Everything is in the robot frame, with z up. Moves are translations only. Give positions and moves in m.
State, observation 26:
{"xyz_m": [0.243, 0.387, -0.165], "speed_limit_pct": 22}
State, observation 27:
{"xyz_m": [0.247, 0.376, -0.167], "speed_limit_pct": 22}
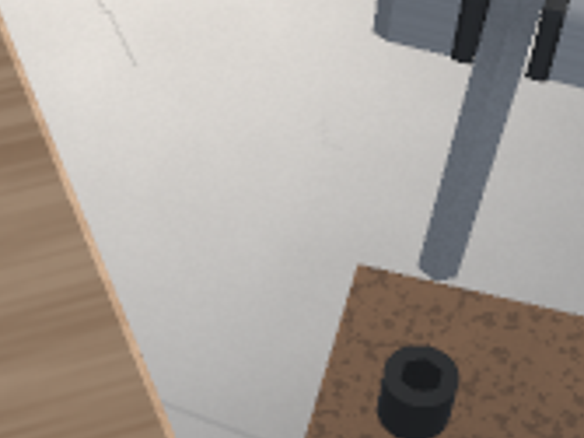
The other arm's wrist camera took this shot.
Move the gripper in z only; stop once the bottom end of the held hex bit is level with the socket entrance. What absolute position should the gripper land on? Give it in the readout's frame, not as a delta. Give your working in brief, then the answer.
Now at [0.247, 0.376, -0.167]
Move by [0.000, 0.000, -0.016]
x: 0.247 + 0.000 = 0.247
y: 0.376 + 0.000 = 0.376
z: -0.167 - 0.016 = -0.183
So: [0.247, 0.376, -0.183]
